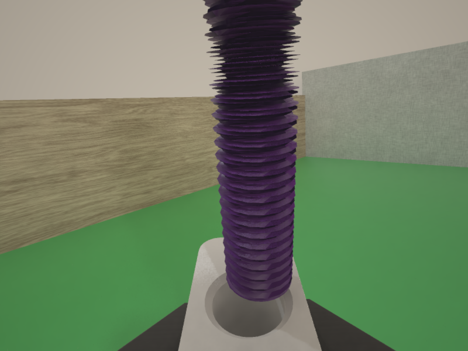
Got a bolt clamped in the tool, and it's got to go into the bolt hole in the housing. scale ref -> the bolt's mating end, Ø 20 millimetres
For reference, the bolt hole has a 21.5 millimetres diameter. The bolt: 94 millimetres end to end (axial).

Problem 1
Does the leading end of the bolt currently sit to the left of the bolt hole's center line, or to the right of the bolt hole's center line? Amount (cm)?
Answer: 0.3 cm right

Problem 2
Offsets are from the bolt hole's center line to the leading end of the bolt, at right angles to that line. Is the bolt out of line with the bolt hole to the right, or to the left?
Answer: right
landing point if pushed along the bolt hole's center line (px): [259, 286]
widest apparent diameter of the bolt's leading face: 61 px
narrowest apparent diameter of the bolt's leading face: 45 px
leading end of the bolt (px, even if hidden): [259, 276]
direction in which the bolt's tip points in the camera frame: [0.06, 0.92, 0.39]
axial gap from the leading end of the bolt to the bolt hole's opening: 0.4 cm
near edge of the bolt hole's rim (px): [248, 331]
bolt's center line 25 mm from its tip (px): [257, 203]
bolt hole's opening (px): [248, 297]

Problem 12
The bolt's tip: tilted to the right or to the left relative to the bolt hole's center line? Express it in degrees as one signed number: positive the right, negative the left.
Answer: 0
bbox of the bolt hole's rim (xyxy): [211, 271, 285, 331]

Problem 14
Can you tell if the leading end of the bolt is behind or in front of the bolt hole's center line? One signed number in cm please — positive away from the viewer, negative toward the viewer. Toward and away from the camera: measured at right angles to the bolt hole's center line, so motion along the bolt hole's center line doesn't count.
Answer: 0.4

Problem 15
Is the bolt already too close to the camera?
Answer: No
